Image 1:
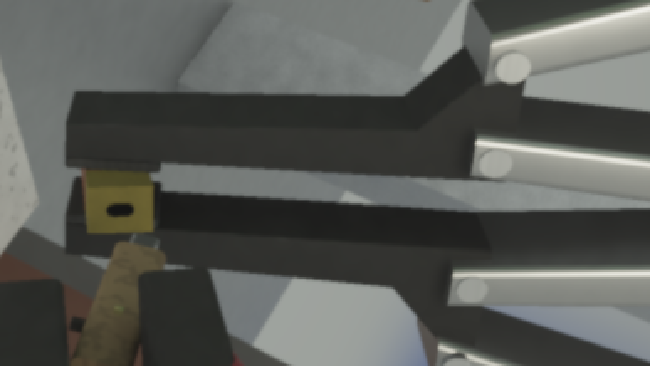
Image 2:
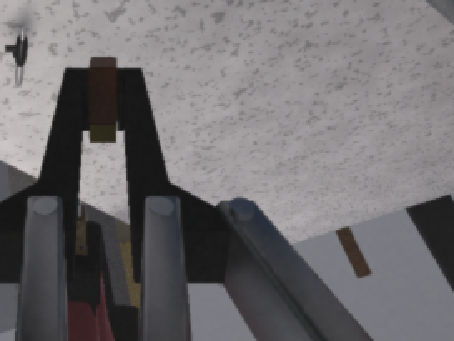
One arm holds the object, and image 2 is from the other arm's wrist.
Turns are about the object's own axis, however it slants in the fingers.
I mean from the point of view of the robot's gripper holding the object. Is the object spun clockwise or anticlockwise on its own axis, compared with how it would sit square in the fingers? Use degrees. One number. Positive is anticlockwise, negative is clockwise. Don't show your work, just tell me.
-12
